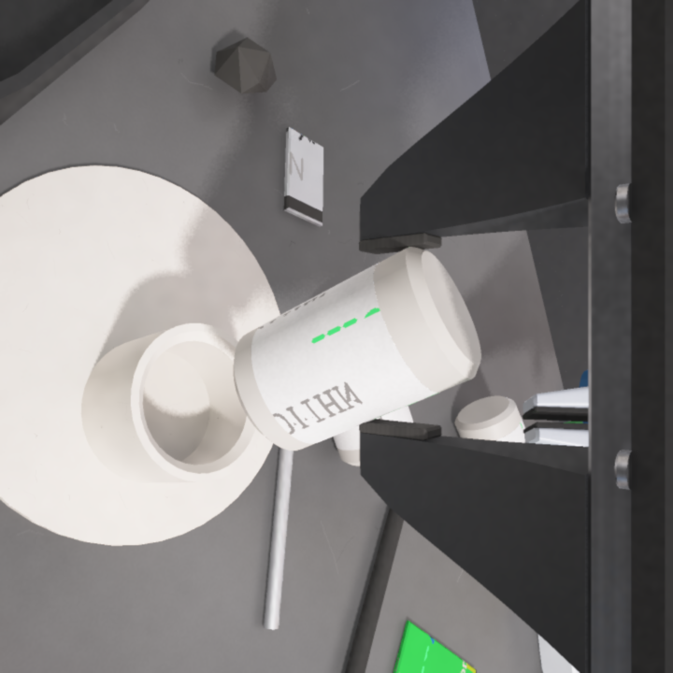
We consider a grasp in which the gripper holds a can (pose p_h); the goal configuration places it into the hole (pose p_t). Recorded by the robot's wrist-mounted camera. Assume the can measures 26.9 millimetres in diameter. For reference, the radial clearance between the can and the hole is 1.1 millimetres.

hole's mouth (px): (204, 400)
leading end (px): (269, 392)
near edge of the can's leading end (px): (237, 394)
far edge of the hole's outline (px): (251, 393)
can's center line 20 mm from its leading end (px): (347, 356)
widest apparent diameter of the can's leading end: 108 px
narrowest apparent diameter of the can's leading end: 57 px
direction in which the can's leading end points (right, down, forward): [-0.82, 0.40, 0.40]
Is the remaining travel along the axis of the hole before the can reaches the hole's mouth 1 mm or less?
no
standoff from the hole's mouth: 20.5 mm
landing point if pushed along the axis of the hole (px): (212, 402)
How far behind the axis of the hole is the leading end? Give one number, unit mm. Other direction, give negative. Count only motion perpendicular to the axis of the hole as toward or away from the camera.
+2.2
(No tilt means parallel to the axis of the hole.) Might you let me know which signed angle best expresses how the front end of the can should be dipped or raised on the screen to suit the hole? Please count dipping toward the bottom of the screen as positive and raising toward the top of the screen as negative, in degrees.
-14°
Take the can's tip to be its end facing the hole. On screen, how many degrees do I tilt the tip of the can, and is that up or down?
14°, up
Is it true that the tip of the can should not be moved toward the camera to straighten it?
Yes
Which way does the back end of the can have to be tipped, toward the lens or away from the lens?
Toward the lens
